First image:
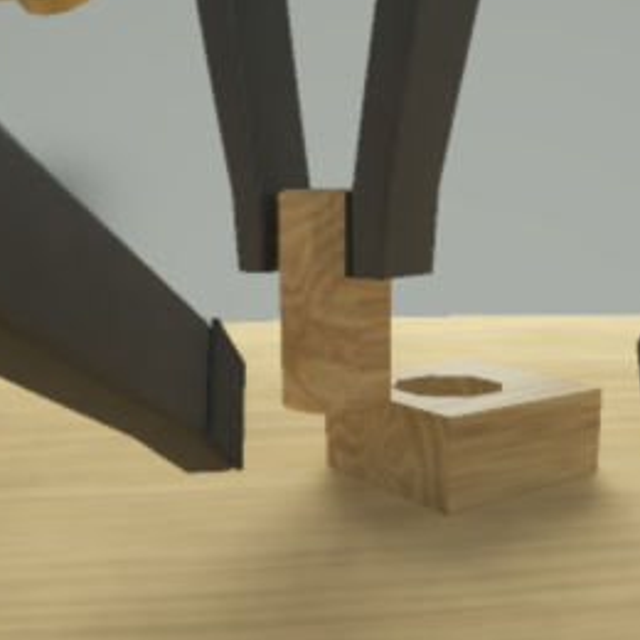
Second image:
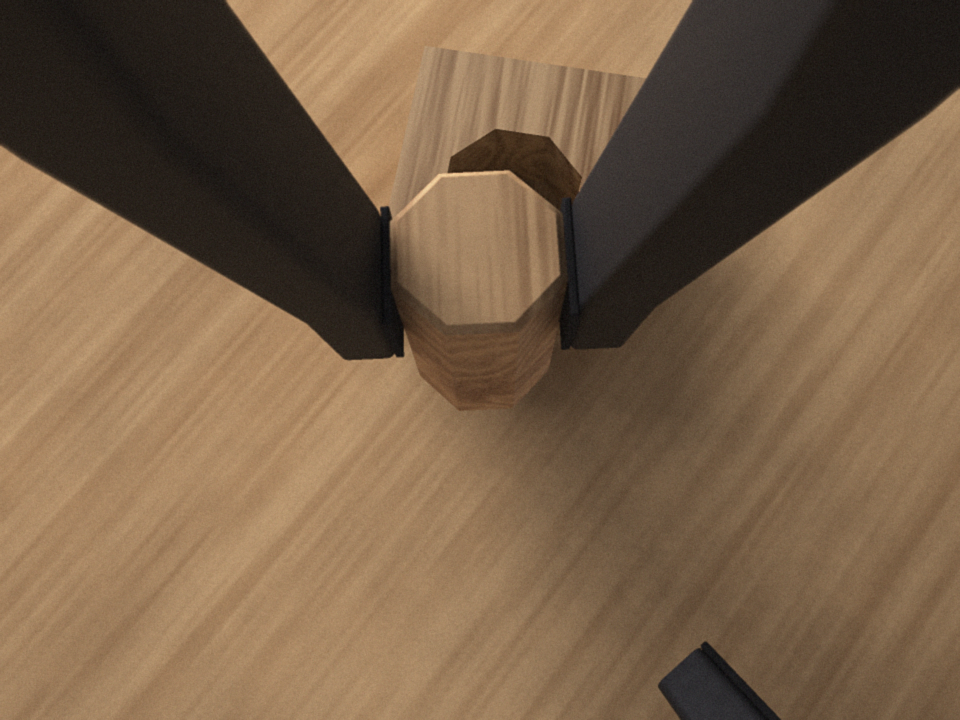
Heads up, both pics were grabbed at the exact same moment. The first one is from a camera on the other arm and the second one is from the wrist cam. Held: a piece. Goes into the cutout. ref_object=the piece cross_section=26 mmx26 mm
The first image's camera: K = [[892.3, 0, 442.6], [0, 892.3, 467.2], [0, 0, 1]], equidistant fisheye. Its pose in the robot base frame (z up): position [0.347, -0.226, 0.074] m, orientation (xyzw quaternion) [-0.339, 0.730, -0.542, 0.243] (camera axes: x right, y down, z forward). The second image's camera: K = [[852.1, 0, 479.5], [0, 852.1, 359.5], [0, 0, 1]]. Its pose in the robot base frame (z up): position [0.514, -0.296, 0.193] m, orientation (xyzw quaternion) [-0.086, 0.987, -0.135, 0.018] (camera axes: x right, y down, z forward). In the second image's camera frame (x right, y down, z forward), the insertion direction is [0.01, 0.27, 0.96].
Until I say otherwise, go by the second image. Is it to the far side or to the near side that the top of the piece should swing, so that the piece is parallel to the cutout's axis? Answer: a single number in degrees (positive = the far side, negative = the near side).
-1
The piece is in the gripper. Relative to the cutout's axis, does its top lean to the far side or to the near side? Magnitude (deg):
1° to the far side
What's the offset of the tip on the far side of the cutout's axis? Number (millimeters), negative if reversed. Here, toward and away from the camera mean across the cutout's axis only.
-36
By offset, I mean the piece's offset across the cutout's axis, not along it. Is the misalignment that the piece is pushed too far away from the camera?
No
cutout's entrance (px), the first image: (447, 385)
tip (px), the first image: (336, 403)
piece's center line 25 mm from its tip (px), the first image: (335, 301)
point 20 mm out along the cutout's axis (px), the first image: (448, 311)
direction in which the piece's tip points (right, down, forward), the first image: [-0.01, 0.96, 0.28]
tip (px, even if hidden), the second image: (483, 349)
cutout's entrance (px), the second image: (511, 191)
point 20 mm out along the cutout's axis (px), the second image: (513, 144)
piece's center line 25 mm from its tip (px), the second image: (480, 308)
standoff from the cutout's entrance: 0 mm
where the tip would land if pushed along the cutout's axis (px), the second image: (483, 349)
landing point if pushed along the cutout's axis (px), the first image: (336, 404)
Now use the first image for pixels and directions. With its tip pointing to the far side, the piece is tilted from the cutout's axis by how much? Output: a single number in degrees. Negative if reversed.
-1
